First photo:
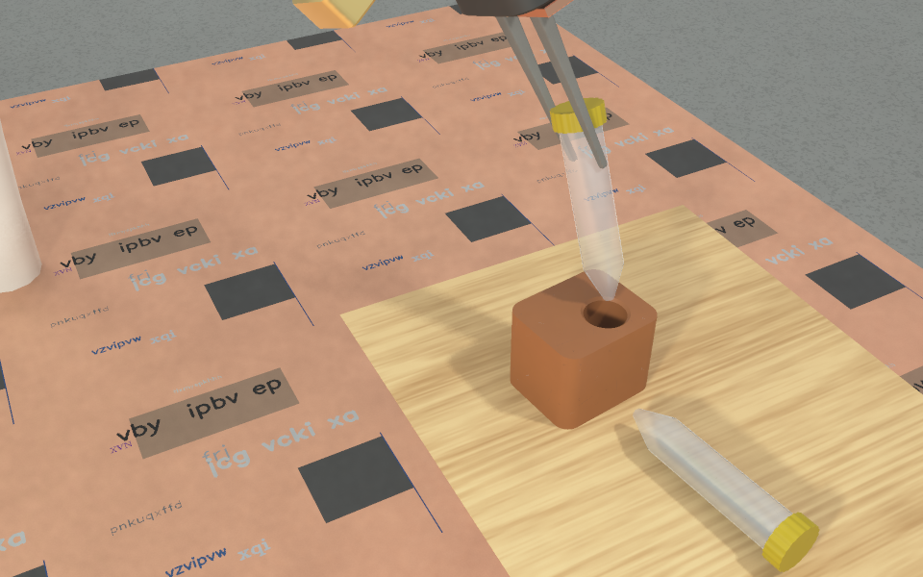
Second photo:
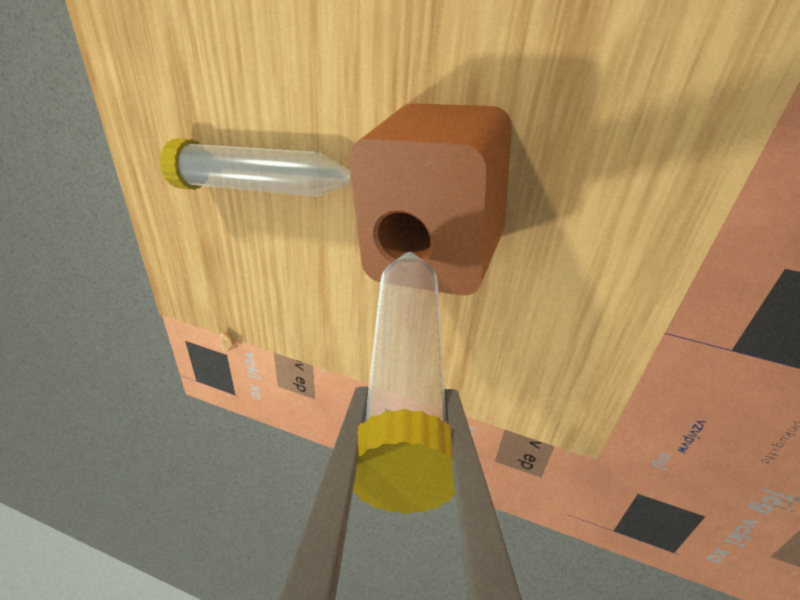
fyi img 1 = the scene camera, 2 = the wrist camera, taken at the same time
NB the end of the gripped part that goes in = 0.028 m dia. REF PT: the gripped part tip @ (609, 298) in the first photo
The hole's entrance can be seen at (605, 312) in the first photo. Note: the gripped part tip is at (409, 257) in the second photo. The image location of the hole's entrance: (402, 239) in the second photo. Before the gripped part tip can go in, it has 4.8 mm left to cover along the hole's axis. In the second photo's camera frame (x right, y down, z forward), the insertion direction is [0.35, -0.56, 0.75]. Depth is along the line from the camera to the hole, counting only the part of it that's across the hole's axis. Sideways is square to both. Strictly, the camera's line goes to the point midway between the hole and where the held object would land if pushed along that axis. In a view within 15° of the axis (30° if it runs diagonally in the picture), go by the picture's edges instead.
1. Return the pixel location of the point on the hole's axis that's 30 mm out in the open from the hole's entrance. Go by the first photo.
(609, 277)
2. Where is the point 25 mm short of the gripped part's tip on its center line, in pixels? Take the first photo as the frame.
(603, 265)
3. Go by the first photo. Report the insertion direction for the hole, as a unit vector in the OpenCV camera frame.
[0.01, 0.78, 0.62]
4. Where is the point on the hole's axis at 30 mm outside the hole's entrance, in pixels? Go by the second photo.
(381, 268)
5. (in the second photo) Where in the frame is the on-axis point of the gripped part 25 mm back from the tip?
(409, 282)
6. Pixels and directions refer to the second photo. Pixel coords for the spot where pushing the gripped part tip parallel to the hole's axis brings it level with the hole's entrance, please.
(412, 253)
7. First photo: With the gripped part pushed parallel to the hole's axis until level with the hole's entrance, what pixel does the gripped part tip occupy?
(608, 303)
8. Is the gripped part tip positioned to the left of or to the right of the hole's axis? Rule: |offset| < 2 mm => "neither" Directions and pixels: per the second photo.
right
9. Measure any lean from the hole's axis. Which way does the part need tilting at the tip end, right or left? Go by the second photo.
Right
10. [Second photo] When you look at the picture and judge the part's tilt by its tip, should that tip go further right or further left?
The tip should go further right.
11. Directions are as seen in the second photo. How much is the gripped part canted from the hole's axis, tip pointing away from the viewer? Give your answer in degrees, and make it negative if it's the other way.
11.7
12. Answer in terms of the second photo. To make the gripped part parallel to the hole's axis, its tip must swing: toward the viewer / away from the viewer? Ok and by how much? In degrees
11.7 degrees toward
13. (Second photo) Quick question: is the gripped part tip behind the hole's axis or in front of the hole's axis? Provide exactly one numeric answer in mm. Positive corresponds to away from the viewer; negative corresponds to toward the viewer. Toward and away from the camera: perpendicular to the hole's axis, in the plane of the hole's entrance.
3.4
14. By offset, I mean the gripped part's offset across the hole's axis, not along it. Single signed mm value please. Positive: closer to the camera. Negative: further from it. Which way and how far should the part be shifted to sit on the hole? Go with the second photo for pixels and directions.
3.4
